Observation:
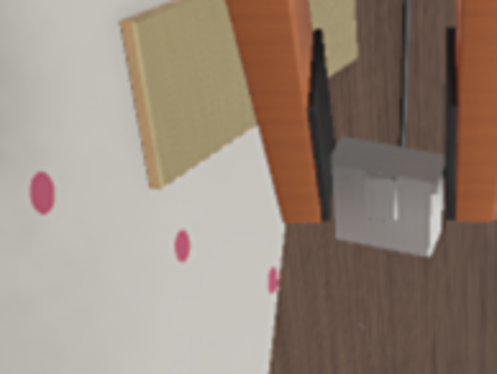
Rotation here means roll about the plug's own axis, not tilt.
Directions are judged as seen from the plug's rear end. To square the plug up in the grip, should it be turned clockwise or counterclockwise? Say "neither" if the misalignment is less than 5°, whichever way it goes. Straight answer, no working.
Counterclockwise
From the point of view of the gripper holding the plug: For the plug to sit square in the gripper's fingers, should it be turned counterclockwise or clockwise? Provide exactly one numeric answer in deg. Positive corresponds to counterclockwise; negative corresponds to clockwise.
15
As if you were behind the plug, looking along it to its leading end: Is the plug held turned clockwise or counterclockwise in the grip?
Clockwise
